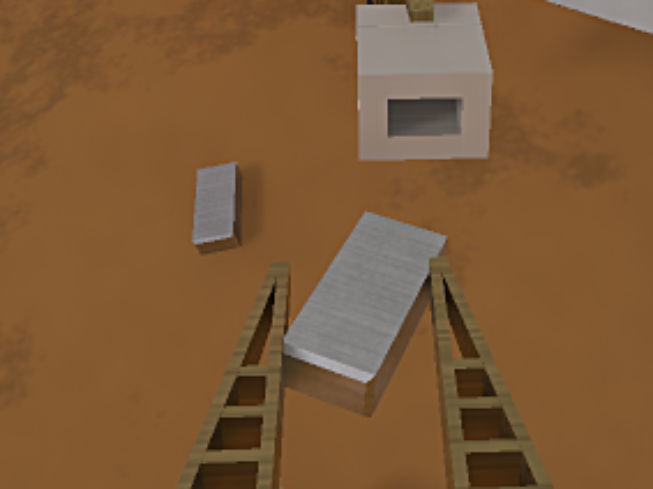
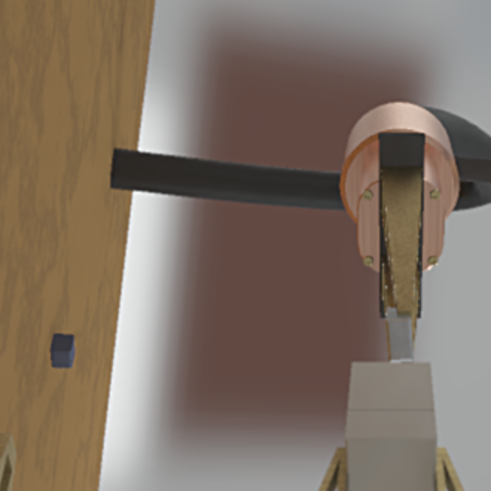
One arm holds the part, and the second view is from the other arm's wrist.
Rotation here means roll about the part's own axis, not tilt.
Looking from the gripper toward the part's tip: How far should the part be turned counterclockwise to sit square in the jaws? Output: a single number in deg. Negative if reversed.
+4

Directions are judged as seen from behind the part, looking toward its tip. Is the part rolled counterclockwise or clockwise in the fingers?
clockwise

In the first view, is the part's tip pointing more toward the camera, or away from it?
away

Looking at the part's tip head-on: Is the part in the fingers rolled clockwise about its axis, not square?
no

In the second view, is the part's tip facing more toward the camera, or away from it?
toward
